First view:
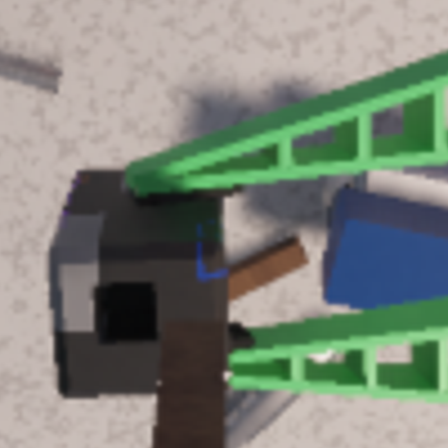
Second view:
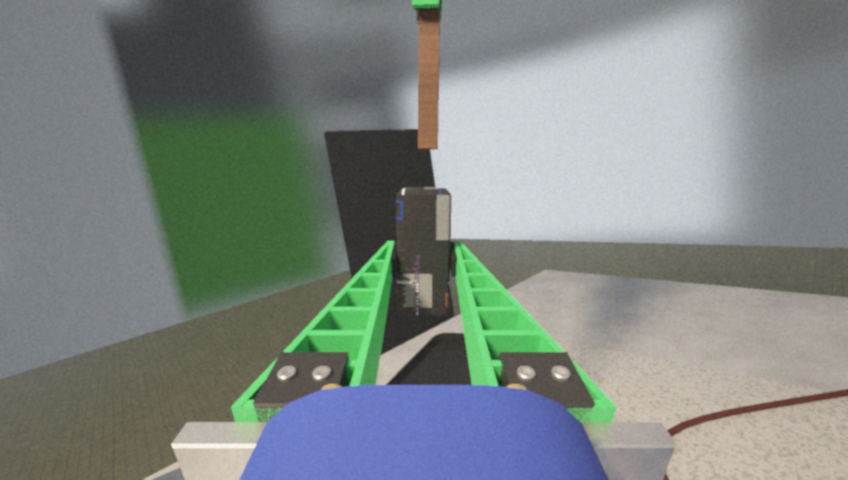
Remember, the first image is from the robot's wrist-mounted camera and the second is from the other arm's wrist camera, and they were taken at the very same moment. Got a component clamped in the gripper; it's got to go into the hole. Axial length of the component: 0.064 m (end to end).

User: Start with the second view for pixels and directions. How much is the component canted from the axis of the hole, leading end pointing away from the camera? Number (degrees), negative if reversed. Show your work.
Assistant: Leading end at (428, 148)
50 mm back along its center line: (429, 26)
If it were straight, that would be at (429, 26)
The difference has a component of 0.5 px farther from the camera
At about 0.97 px/mm, that's 0.5 / 0.97 = 0.5 mm
Its rear end leans asin(0.5 / 50) = 1° that way, so its leading end points closer to the camera
So: -1
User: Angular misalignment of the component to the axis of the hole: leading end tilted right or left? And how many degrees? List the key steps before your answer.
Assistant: Leading end at (428, 148)
50 mm back along its center line: (429, 26)
If it were straight, that would be at (429, 26)
The difference has a component of 0.3 px right
At about 2.37 px/mm, that's 0.3 / 2.37 = 0.1 mm
Its rear end leans asin(0.1 / 50) = 0° that way
So: 0 deg
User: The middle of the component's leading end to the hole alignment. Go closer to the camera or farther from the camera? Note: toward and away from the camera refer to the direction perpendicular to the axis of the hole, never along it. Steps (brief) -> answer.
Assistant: The second view: leading end at (428, 148), hole at (429, 188)
The first view: leading end at (194, 349), hole at (124, 313)
Let g be the gap along the axis, d the offset away from the second view's camera, and s the offset to the right in the second view
s ≈ -0.6 mm
In the second view it looks 17.5 mm out along the axis: 1.0 g + 0.04 d = 17.5
In the first view it looks 10.6 mm across the axis (right is positive): -0.98 d - 0.22 s = 10.6
Solving: g = 17.9 mm, d = -10.7 mm
So: Farther
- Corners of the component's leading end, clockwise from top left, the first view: (164, 321), (224, 321), (224, 377), (165, 377)
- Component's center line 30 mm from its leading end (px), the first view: (191, 424)
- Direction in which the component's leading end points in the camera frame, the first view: [0.01, -0.37, 0.93]
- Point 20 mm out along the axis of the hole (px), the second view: (429, 145)
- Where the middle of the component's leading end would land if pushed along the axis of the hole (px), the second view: (427, 189)
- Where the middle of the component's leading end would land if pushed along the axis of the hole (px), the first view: (194, 312)
